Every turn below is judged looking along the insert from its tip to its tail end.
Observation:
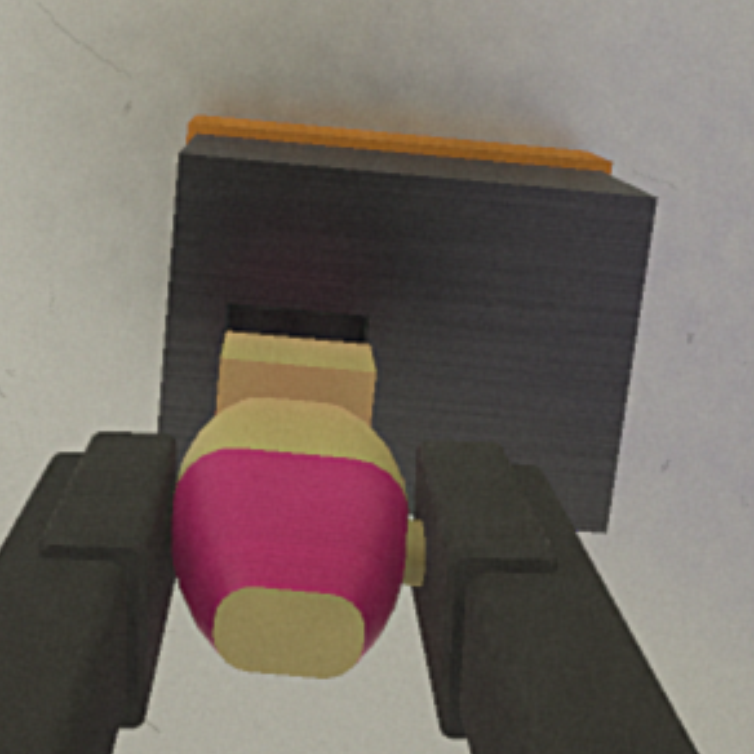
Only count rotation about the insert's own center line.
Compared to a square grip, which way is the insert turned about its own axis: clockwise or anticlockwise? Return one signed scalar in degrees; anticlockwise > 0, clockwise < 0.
4

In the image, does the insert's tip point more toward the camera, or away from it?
Away
